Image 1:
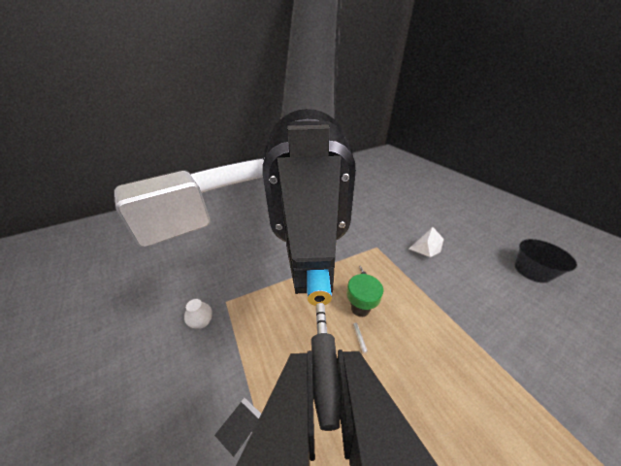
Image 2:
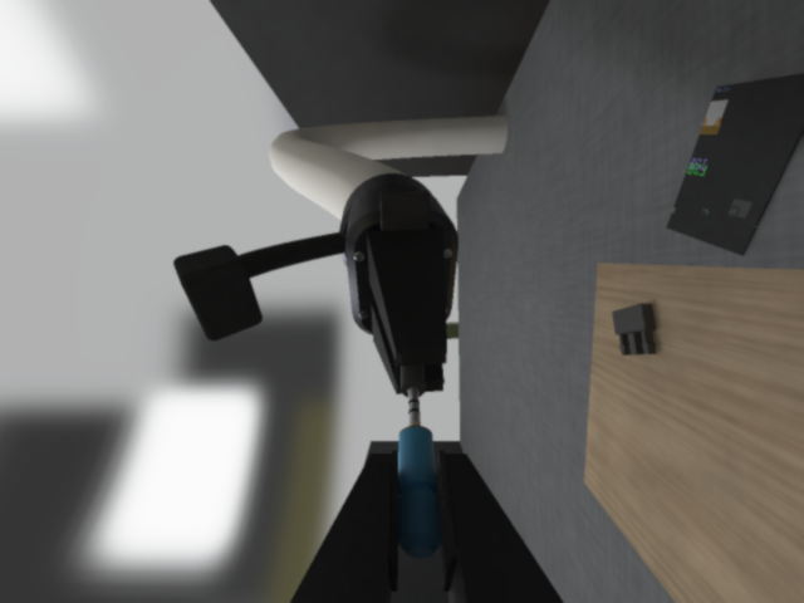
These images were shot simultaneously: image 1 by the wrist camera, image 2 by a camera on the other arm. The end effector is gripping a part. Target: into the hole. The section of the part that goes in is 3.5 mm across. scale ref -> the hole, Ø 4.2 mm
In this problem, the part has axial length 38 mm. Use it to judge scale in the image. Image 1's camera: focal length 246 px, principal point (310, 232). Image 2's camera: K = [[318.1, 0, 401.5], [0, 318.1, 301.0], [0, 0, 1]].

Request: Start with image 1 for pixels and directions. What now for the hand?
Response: It's lined up and straight, so push it straight in.
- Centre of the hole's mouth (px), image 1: (319, 298)
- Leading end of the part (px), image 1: (320, 304)
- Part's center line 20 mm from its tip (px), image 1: (324, 357)
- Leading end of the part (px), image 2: (414, 426)
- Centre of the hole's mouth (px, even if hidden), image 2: (415, 436)
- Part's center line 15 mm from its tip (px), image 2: (413, 387)
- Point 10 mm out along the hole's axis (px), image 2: (414, 407)
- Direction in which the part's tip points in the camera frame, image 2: [0.00, 0.53, -0.85]
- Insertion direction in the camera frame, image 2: [0.00, 0.54, -0.84]
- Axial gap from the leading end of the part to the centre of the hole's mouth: 3.0 mm
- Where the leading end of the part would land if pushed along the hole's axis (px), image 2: (415, 436)
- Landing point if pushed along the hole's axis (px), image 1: (319, 298)
